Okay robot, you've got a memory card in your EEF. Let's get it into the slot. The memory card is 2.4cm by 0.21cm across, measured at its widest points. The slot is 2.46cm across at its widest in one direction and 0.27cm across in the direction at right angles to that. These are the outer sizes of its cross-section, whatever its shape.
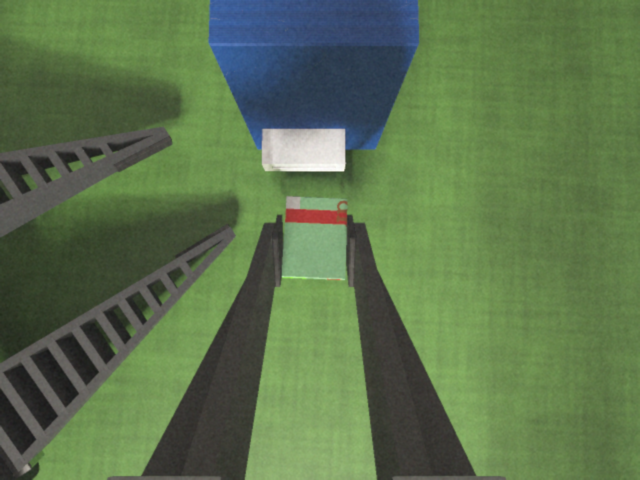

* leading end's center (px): (317, 198)
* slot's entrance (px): (304, 167)
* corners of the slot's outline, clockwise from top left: (272, 166), (335, 166), (335, 168), (273, 168)
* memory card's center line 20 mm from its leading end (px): (314, 247)
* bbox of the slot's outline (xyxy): [272, 166, 335, 168]
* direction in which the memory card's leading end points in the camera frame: [0.04, -0.97, 0.23]
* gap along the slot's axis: 11.5 mm
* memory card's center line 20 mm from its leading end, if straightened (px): (317, 248)
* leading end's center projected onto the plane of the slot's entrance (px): (317, 169)
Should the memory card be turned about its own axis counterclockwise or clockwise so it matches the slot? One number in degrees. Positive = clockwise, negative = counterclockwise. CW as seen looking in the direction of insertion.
0.0
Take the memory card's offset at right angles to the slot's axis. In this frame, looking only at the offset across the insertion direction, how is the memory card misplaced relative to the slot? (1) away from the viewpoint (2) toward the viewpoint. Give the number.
1
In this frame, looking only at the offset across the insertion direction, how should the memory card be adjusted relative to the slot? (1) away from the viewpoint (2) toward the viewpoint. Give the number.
2
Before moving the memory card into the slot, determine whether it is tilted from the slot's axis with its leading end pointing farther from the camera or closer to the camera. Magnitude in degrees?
7.0° farther
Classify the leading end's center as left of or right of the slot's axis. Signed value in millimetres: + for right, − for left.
5.2
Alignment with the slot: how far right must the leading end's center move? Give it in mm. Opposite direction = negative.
-5.2
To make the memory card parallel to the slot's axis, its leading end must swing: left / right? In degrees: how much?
2.6° left
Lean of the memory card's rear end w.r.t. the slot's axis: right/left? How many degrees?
2.6° left
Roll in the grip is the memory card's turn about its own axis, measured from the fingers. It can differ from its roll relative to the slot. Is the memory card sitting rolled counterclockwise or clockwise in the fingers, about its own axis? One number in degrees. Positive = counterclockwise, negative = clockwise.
-0.2
